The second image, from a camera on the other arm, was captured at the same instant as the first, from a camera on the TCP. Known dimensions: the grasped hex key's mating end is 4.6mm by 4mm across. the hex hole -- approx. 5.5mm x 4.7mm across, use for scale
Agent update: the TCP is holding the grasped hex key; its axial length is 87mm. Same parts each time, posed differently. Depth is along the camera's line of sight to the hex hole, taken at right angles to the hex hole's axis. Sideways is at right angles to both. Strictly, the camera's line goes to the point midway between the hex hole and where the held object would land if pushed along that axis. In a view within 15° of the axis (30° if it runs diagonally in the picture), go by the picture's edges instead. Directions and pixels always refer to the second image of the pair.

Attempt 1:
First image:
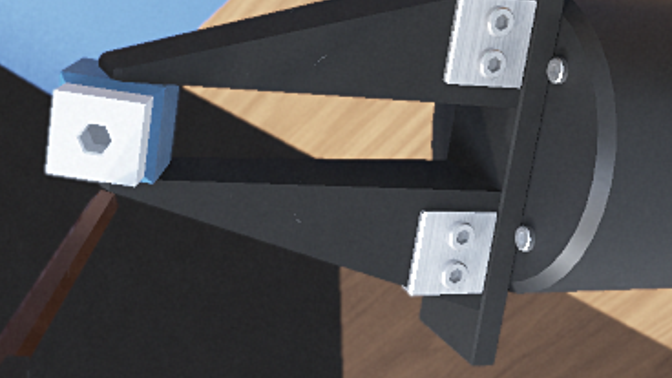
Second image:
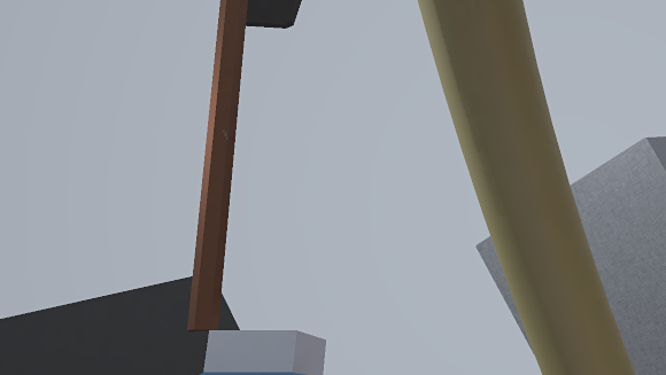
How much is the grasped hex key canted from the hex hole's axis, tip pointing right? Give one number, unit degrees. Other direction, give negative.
2
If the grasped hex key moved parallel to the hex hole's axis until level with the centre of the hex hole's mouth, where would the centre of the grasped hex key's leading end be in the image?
(202, 333)

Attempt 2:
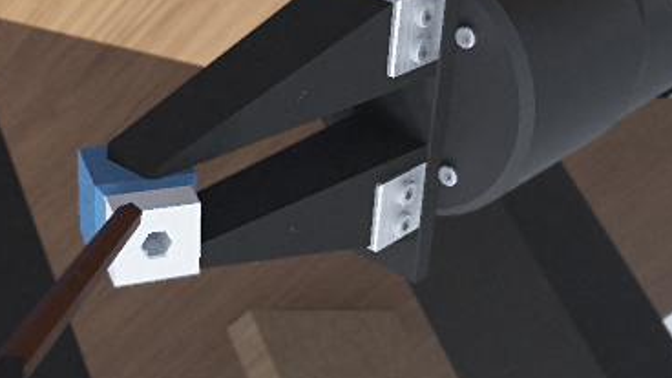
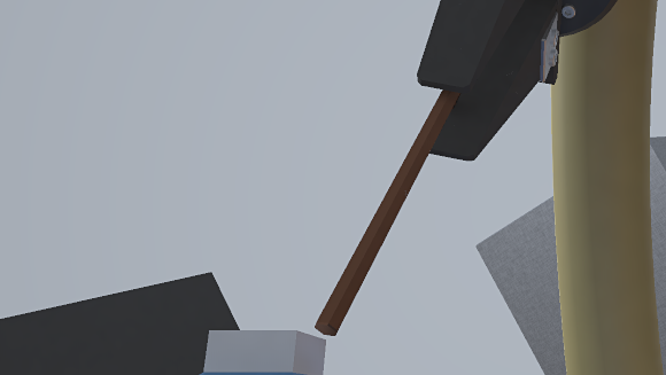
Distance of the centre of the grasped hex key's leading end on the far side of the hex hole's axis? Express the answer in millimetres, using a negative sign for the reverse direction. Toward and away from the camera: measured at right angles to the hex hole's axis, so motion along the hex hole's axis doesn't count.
2.2
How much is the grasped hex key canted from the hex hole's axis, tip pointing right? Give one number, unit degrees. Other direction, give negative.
-21
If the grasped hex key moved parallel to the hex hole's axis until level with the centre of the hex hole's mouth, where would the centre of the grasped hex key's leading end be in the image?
(324, 338)

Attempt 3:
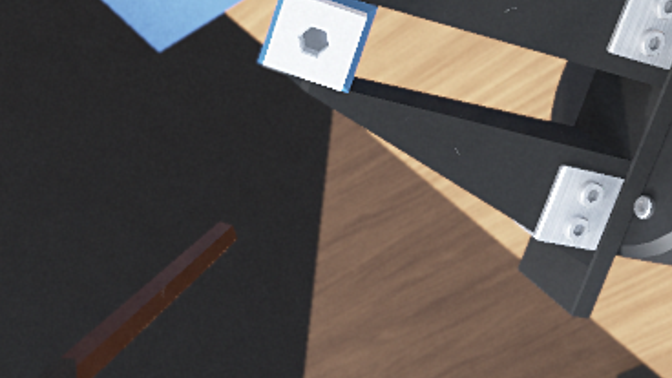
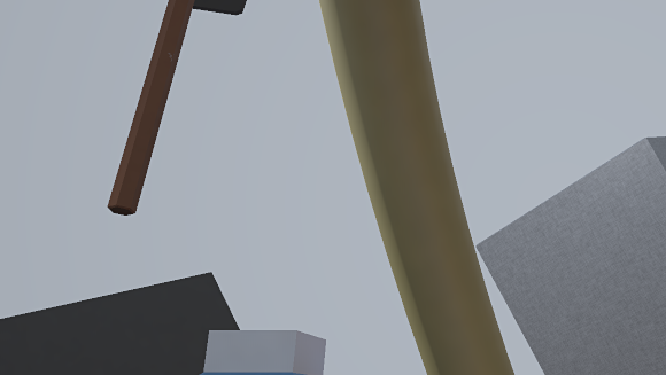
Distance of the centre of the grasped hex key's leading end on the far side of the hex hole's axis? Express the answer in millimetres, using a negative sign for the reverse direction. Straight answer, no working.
17.6
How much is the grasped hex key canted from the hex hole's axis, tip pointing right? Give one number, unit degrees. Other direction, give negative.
-4
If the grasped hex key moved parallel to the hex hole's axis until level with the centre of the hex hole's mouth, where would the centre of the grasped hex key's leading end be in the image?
(98, 337)

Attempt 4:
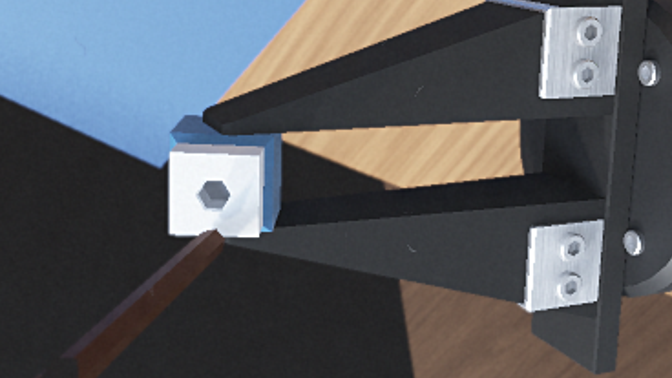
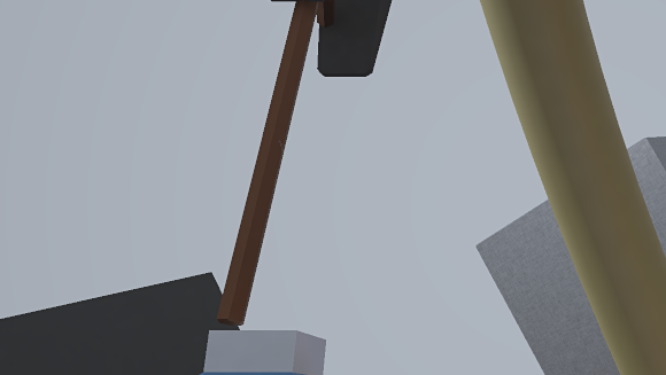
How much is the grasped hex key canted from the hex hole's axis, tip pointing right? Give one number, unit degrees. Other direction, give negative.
-6
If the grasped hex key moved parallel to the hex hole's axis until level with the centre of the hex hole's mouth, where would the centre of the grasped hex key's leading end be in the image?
(228, 335)

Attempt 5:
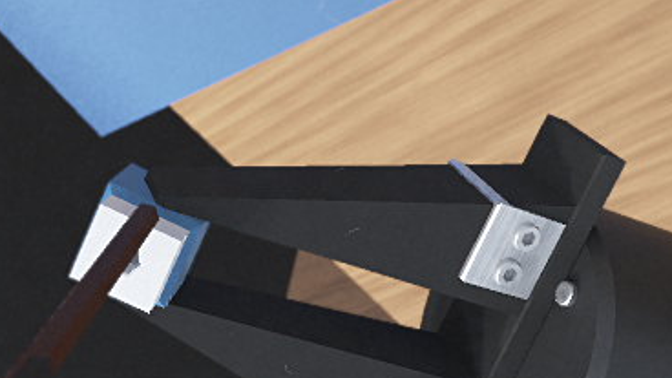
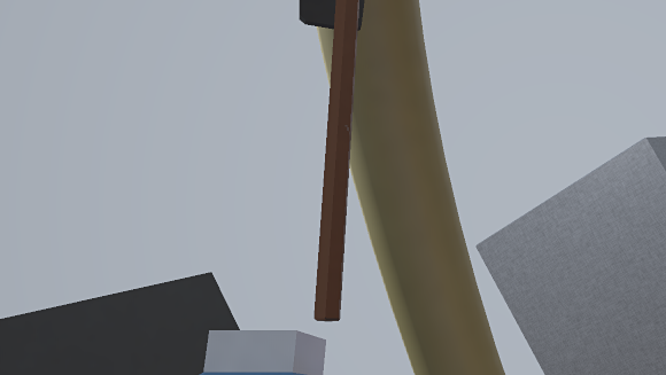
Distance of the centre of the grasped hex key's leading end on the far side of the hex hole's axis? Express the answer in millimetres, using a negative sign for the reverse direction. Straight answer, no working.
-3.8
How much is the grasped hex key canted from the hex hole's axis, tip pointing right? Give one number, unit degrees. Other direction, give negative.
2
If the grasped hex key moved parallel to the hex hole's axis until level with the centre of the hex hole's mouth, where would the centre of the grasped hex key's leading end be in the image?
(325, 334)
